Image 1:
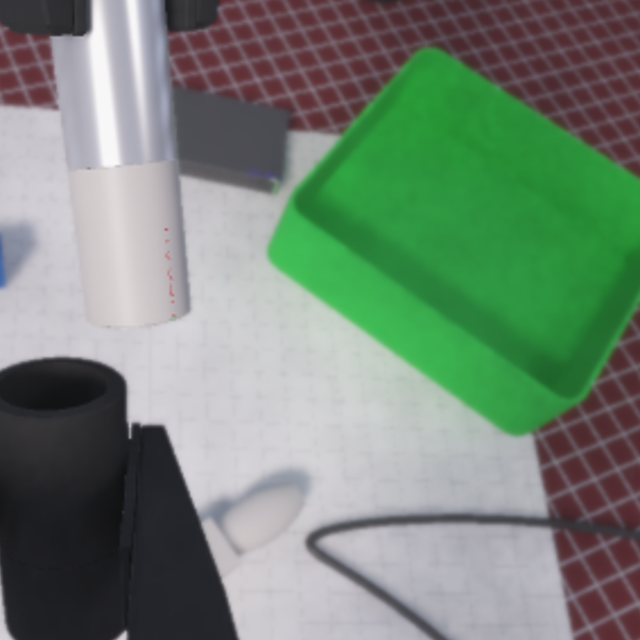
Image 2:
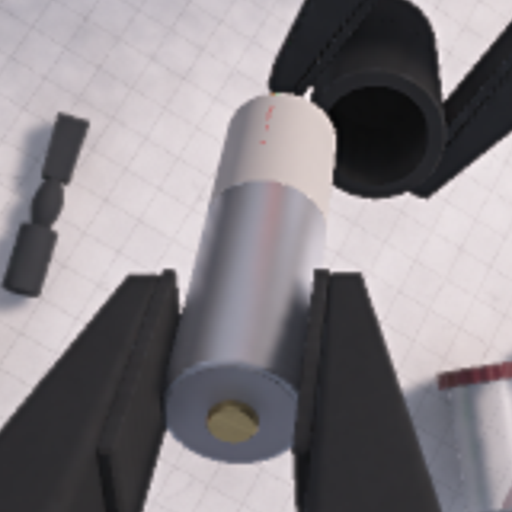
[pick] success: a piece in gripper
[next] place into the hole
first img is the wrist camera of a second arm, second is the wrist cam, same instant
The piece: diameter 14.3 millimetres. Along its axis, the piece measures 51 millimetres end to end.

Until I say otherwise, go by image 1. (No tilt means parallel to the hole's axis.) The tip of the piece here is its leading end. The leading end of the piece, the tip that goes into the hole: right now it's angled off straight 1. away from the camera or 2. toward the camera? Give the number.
2

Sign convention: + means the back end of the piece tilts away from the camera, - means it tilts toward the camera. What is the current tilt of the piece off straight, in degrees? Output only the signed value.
+9
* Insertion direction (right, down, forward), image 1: [0.00, 0.90, 0.43]
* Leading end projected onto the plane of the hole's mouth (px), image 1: [140, 368]

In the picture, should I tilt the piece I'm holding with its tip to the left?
Yes

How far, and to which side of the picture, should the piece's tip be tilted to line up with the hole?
4° to the left
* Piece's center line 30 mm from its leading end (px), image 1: [113, 80]
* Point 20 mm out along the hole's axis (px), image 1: [43, 237]
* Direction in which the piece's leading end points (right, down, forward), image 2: [0.02, -0.60, 0.80]
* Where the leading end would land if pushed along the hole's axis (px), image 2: [286, 117]
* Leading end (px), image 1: [139, 316]
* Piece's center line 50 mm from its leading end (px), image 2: [233, 416]
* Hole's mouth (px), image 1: [53, 384]
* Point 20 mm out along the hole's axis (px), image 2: [373, 198]

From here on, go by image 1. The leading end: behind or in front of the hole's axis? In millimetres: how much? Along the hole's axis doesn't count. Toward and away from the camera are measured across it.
Behind, 4.1 mm
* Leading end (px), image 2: [281, 138]
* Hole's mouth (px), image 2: [375, 136]

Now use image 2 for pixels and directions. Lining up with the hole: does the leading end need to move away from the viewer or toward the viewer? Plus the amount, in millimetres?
Away, 1.1 mm
